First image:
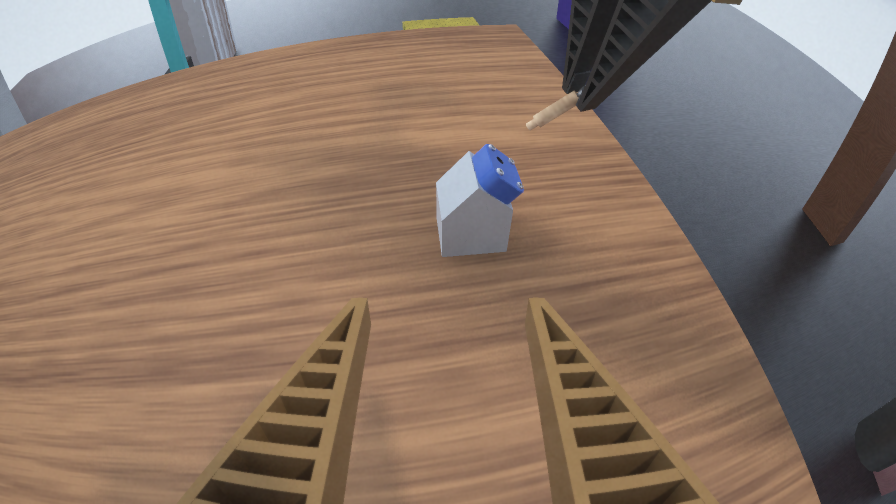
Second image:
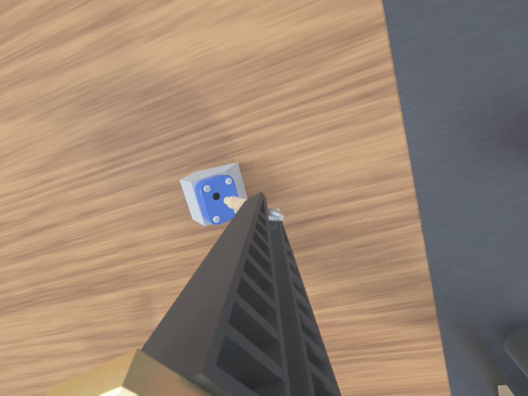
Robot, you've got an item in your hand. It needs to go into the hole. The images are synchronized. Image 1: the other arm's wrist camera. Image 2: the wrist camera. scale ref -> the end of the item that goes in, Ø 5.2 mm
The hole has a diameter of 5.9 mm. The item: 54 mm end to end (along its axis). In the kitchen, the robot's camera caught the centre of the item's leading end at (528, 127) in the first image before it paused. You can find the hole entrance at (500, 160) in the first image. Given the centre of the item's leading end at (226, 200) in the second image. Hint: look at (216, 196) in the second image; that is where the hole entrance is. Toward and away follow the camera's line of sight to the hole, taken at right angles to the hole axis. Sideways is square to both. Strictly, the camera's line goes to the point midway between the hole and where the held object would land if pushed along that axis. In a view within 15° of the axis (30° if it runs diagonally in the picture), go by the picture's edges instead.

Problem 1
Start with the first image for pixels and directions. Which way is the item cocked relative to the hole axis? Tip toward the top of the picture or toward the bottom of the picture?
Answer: Up

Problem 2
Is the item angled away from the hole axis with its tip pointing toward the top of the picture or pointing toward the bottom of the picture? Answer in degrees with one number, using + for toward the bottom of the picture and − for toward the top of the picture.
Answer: -9

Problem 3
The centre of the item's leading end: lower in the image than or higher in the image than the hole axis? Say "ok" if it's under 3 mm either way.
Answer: Higher

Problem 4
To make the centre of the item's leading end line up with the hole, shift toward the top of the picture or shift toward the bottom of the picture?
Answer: Down
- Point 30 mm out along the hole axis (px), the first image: (533, 130)
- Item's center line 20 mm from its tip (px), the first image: (554, 110)
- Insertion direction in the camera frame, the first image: [-0.66, 0.55, 0.52]
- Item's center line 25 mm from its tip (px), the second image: (248, 207)
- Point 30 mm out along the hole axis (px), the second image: (232, 200)
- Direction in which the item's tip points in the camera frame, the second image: [-0.64, -0.17, 0.75]
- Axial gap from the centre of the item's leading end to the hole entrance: 28.8 mm
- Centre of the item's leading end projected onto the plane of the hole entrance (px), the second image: (211, 196)
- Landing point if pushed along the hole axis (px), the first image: (495, 156)

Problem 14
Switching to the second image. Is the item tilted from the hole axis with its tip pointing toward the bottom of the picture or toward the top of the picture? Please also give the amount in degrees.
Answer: 1 degree up
